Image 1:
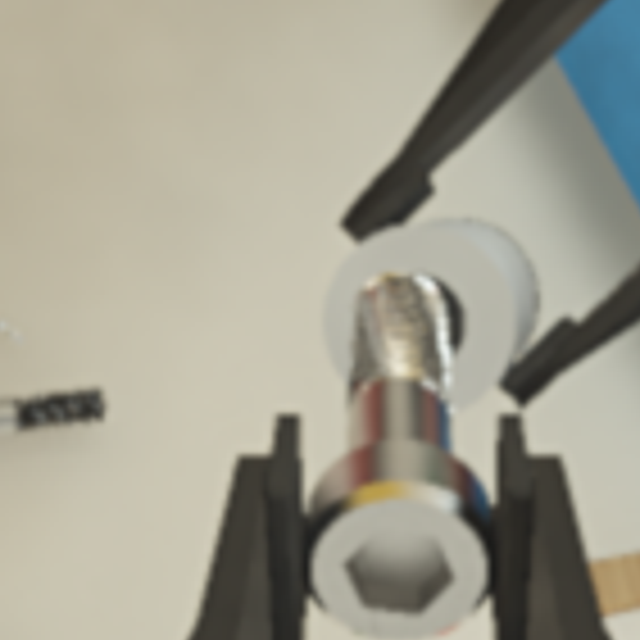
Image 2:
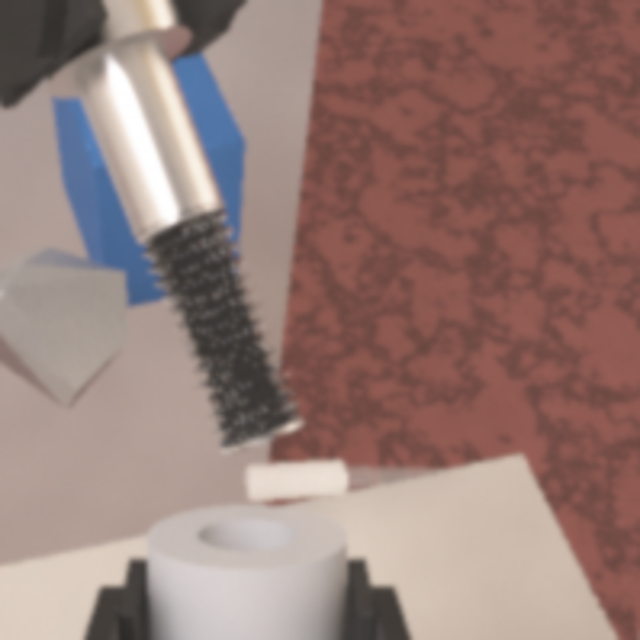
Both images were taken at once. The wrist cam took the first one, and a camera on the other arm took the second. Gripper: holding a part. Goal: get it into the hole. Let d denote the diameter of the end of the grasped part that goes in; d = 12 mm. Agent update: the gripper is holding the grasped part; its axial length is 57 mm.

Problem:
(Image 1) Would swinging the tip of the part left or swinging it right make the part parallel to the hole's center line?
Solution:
right
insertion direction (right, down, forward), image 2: [0.00, 0.95, 0.32]
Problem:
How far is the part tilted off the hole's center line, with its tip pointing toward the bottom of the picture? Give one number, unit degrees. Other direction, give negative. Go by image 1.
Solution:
-20.2
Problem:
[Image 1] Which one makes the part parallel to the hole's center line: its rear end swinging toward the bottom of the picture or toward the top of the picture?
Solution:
up
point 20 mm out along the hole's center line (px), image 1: (391, 338)
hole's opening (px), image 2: (247, 534)
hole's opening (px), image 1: (418, 323)
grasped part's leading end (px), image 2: (263, 438)
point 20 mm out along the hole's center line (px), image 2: (247, 385)
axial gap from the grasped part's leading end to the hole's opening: 13.6 mm
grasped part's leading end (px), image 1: (398, 311)
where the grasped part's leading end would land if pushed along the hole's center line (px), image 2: (263, 538)
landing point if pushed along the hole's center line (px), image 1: (416, 303)
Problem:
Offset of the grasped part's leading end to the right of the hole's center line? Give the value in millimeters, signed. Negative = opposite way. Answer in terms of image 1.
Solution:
-0.2
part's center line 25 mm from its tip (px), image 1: (398, 407)
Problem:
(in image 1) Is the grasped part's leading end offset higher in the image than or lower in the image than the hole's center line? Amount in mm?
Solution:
higher, 2.8 mm
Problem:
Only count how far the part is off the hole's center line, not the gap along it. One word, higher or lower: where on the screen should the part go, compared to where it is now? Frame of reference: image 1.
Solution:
lower
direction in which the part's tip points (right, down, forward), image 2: [0.36, 0.92, 0.17]
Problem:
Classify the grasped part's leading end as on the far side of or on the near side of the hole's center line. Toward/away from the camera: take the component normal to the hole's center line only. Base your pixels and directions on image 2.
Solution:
near side
